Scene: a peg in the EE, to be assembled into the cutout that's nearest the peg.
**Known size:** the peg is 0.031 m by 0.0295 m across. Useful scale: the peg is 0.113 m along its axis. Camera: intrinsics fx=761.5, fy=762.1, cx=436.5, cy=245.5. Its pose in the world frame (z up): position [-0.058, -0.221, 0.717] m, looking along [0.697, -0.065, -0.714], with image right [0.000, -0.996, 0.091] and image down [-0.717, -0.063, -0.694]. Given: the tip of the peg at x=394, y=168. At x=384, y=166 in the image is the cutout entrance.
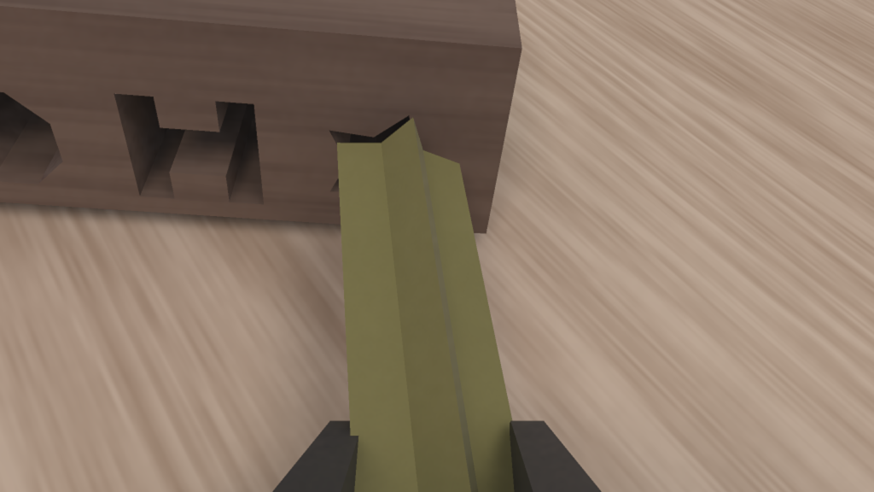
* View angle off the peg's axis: 42°
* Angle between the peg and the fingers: 38°
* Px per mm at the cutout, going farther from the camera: 2.9
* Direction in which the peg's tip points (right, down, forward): [-0.12, -0.74, 0.67]
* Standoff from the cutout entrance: 10.1 mm
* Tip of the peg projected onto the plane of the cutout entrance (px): x=395, y=143
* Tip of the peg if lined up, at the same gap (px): x=382, y=191
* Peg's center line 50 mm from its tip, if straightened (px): x=384, y=329
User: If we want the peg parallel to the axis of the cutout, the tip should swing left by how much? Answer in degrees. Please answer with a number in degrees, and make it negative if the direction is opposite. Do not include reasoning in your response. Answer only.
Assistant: -7
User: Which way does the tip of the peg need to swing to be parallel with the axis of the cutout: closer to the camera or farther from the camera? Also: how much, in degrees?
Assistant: Farther, 1°
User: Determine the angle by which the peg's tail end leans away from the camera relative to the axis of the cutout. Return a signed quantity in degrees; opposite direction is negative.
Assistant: 1
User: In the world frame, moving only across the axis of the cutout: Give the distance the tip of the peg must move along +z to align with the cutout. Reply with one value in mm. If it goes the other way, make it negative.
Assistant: -7.8
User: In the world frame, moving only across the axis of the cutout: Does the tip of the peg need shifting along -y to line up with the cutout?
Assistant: No
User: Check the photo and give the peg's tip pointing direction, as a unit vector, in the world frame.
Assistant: [0.99, 0.12, 0.03]
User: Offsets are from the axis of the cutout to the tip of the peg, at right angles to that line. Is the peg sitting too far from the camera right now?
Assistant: No
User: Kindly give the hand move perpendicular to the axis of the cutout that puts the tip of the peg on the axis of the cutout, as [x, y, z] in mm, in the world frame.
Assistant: [0.0, 2.6, -7.8]
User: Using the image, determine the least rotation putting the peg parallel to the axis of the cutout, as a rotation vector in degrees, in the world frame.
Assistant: [0, 1, -7]
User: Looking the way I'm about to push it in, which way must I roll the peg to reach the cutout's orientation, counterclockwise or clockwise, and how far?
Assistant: Clockwise, 5°.
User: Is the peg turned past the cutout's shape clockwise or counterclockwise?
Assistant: counterclockwise
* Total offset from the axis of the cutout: 8.2 mm
